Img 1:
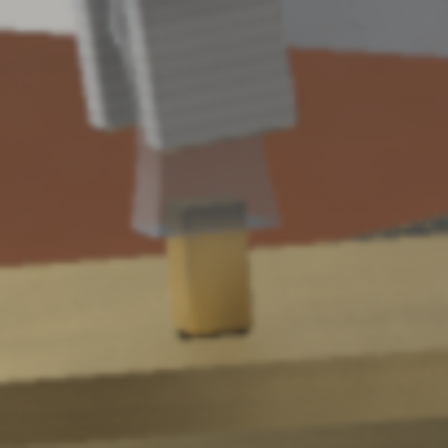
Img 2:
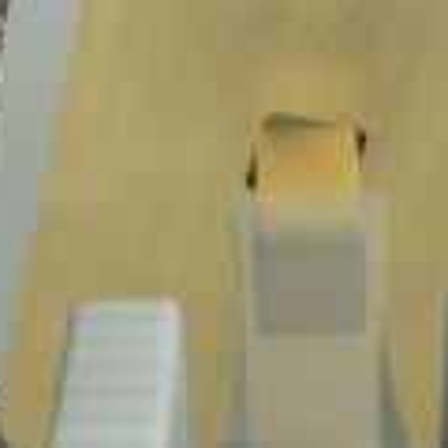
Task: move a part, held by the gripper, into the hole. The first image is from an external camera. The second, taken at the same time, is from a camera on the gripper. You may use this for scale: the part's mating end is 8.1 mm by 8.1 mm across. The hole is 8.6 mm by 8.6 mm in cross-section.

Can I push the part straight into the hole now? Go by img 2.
Not yet. Turn the part 16 degrees clockwise, as seen from its back end. Then guide it straight in.
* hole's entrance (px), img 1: [213, 330]
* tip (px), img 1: [213, 327]
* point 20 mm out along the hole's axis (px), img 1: [199, 163]
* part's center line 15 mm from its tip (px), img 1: [204, 201]
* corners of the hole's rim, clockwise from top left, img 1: [176, 326], [248, 320], [250, 334], [177, 340]
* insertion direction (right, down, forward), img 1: [0.08, 1.00, -0.01]
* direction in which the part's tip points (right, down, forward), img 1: [0.07, 1.00, -0.05]
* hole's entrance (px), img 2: [305, 160]
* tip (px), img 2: [306, 163]
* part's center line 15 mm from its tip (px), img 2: [310, 298]
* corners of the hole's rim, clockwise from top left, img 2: [267, 110], [370, 132], [341, 208], [242, 188]
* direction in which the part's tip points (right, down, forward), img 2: [-0.03, -0.59, 0.81]
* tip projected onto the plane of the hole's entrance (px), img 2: [306, 161]
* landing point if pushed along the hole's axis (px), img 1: [213, 330]
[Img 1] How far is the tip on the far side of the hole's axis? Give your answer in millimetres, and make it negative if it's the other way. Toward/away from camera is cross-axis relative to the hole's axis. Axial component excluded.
0.1
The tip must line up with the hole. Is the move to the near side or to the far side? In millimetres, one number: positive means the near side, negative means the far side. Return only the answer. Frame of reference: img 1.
0.1
